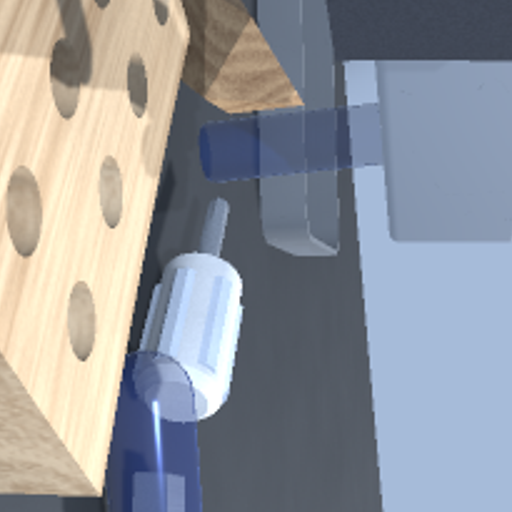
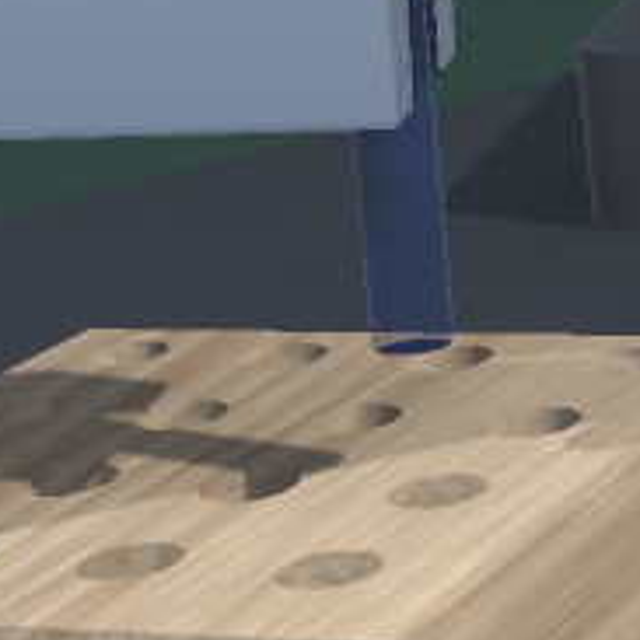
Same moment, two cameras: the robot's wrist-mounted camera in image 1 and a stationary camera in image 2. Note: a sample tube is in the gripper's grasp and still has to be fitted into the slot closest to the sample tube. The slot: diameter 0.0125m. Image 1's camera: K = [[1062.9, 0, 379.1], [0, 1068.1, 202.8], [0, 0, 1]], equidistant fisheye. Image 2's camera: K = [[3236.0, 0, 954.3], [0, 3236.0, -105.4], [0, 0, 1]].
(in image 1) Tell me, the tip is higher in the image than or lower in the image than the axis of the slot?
Higher

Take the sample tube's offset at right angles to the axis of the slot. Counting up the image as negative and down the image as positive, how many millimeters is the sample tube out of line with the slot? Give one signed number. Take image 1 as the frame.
-6 mm
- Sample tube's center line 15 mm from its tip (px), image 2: (402, 226)

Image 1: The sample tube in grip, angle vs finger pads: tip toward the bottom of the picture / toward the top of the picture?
Down
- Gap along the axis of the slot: 17 mm

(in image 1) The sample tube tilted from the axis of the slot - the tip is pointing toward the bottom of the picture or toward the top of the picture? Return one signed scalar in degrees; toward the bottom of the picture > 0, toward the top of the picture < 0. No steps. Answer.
3

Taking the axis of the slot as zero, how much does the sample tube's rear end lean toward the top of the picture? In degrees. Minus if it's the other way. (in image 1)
3
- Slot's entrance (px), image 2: (438, 491)
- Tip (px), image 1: (205, 153)
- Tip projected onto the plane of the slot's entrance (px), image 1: (110, 158)
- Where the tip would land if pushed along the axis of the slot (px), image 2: (429, 478)
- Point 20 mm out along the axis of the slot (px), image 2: (419, 332)
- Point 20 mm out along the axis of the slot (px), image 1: (224, 186)

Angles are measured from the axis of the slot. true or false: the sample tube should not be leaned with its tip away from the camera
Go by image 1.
false

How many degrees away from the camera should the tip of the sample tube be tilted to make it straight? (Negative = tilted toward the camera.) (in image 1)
2°
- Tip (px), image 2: (413, 346)
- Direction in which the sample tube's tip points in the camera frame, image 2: [0.08, 0.99, 0.08]
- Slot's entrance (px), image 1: (111, 191)
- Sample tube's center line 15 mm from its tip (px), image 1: (293, 143)
